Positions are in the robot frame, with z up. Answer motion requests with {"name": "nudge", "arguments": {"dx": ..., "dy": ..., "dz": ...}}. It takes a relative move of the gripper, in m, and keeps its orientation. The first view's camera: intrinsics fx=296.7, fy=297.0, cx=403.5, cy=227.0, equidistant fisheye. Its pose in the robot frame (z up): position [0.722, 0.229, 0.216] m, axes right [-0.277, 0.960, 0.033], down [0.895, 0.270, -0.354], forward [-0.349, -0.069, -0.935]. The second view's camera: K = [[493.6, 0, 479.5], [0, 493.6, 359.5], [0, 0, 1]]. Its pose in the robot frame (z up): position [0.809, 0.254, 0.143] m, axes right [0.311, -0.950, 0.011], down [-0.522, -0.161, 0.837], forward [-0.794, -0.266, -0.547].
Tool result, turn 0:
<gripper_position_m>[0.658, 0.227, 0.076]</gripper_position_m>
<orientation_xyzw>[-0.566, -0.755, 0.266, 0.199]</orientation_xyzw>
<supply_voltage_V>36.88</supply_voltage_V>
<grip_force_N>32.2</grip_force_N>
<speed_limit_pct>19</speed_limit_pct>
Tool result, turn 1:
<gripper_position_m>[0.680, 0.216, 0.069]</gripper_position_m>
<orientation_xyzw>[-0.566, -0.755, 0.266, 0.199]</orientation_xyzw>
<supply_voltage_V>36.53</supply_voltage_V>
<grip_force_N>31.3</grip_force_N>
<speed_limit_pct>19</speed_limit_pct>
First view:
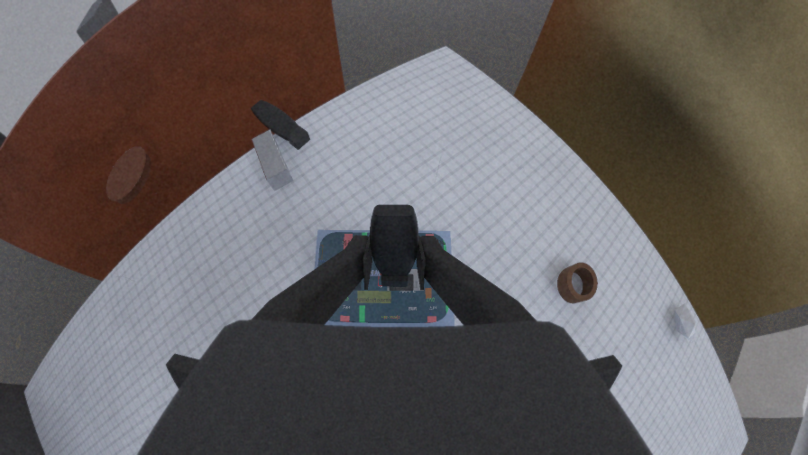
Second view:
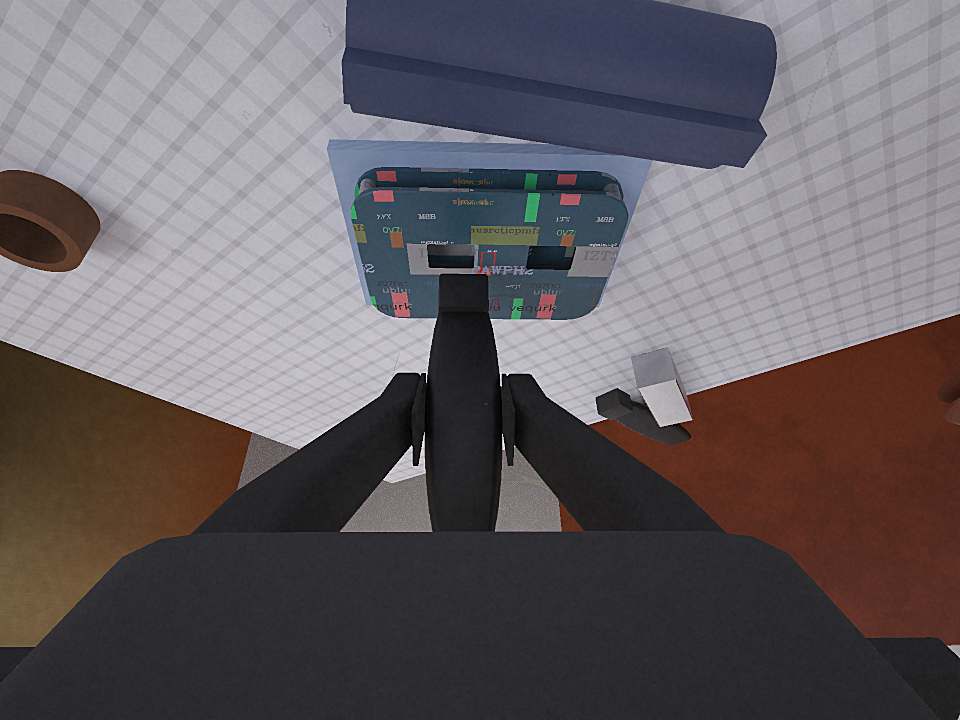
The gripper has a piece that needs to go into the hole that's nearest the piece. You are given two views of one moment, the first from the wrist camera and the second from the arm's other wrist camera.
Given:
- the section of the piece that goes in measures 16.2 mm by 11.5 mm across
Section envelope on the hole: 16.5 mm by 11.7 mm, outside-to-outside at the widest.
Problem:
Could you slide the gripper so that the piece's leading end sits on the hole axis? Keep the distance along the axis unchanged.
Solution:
{"name": "nudge", "arguments": {"dx": -0.001, "dy": 0.004, "dz": 0.000}}
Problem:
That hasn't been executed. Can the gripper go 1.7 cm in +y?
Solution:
{"name": "nudge", "arguments": {"dx": 0.000, "dy": 0.017, "dz": 0.000}}
